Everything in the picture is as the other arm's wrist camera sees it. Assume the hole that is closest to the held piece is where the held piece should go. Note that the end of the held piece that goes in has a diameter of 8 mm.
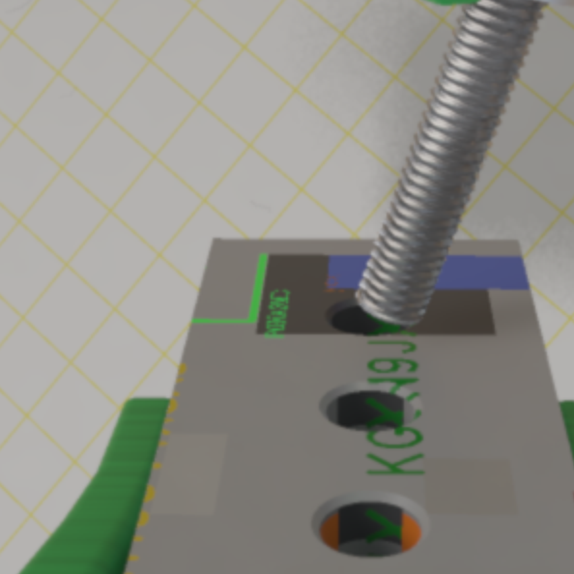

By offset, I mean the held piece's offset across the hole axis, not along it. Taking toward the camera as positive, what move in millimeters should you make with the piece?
-5.7 mm
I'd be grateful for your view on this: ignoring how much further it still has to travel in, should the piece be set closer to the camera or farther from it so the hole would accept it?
farther
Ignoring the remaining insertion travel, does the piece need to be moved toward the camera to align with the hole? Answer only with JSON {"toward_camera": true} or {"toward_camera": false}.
{"toward_camera": false}
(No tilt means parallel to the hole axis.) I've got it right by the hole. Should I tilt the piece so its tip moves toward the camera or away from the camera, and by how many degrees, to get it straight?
Tip toward the camera, 3°
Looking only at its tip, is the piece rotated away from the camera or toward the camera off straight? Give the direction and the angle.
Away from the camera, 3°
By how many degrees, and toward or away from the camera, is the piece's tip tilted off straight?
3 degrees, away from the camera.
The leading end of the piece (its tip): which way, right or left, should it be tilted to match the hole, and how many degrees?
Right, 18°
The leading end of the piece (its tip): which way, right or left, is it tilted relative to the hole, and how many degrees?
Left, 18°
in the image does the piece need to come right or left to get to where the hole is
left
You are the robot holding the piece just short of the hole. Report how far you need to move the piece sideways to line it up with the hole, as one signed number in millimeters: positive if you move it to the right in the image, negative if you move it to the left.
-2.1 mm
